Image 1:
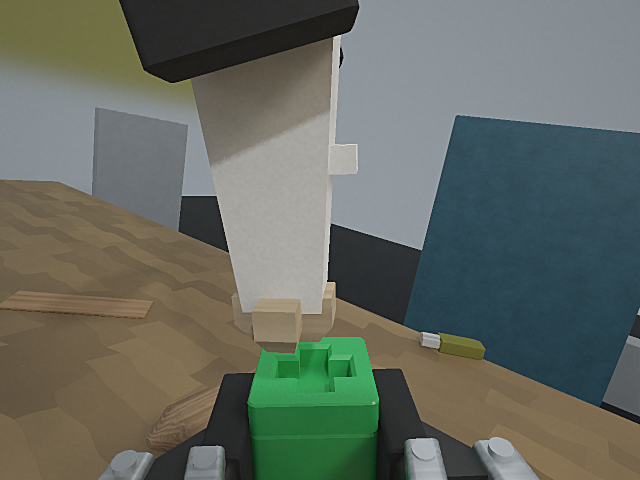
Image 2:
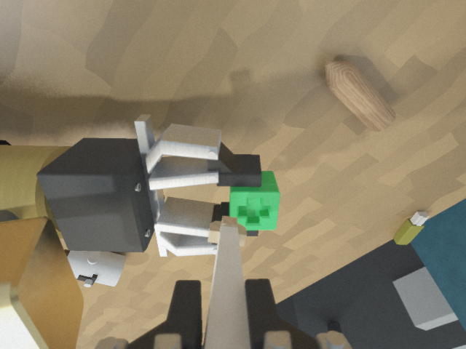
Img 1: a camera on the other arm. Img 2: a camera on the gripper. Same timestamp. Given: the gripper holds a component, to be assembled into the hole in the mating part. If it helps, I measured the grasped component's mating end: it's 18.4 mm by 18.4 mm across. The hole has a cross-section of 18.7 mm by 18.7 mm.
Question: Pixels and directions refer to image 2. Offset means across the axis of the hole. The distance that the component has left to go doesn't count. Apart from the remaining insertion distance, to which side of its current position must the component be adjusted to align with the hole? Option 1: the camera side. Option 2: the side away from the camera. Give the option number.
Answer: 2

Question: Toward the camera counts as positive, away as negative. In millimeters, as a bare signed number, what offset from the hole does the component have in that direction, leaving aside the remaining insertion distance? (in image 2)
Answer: 6

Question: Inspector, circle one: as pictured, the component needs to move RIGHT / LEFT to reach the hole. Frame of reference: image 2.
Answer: Right

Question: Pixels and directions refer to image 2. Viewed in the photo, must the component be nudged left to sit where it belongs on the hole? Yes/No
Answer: No

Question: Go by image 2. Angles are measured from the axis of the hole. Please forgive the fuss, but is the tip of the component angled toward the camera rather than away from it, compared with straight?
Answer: No

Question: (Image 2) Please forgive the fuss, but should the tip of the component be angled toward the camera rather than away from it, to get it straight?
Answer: Yes

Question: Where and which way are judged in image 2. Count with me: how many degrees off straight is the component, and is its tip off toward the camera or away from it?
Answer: 2 degrees, away from the camera.

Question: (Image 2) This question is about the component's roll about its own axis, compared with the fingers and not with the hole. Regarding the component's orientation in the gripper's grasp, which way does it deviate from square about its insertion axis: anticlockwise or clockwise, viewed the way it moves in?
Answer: Clockwise

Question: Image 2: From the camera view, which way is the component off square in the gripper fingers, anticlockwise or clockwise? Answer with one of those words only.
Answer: clockwise

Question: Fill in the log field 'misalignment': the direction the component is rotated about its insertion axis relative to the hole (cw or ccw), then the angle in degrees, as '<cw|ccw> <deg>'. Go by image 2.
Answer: cw 8

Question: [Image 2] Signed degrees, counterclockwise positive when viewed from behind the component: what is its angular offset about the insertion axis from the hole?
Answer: -8
